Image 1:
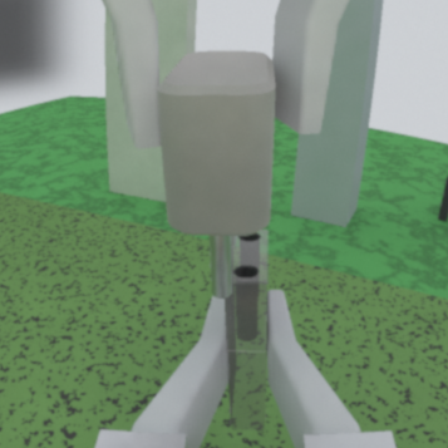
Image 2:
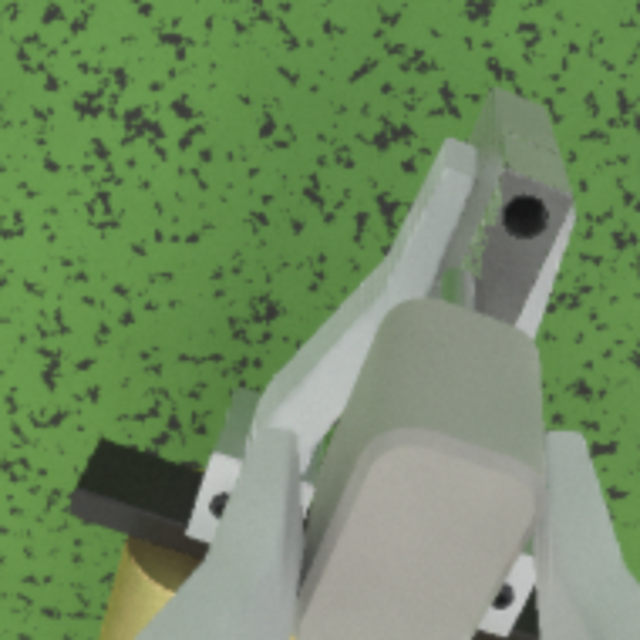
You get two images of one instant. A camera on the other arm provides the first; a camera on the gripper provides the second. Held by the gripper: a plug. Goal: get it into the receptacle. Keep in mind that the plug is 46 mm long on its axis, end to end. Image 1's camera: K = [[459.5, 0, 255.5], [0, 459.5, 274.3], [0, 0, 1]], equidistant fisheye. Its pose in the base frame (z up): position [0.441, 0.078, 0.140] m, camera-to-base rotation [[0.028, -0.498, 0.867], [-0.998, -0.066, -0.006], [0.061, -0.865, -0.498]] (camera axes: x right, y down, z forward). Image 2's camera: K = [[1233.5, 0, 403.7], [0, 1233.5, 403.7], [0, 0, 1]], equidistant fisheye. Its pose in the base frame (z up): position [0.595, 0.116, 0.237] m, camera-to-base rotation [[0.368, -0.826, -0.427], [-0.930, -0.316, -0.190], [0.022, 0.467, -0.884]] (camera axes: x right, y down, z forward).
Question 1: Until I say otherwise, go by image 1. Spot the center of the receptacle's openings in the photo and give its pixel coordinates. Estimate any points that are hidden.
x=248, y=252
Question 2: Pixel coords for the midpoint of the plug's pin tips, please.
x=224, y=267
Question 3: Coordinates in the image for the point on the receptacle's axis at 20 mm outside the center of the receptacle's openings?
x=247, y=177
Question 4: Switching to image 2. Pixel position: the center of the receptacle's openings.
x=495, y=280
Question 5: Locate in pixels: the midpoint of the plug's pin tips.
x=431, y=338
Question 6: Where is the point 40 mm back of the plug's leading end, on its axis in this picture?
x=414, y=534
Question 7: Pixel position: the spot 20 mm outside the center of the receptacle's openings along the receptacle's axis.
x=501, y=342
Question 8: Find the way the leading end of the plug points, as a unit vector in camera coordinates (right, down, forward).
[0.06, -0.56, 0.82]
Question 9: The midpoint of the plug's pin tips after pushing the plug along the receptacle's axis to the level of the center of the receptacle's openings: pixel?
x=431, y=334
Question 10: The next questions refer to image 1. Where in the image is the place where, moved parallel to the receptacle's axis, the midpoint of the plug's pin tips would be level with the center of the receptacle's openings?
x=225, y=273
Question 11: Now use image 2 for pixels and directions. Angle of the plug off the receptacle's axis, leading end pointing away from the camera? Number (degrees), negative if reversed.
-7
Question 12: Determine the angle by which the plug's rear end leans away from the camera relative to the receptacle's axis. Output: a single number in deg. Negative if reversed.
7
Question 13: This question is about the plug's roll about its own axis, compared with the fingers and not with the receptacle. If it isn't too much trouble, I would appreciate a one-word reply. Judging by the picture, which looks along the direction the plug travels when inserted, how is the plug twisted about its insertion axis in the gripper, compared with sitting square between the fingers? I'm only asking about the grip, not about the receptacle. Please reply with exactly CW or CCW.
CW
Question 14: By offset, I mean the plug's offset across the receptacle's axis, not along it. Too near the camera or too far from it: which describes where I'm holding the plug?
Too far from it.
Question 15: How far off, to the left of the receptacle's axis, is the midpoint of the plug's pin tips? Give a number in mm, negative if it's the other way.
8.7
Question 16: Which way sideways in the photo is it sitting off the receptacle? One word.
left
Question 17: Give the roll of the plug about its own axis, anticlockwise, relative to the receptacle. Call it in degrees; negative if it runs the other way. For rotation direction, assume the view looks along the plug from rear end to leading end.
1
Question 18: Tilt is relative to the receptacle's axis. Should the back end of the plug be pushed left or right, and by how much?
Right, 2°
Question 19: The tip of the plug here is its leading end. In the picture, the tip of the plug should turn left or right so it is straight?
left
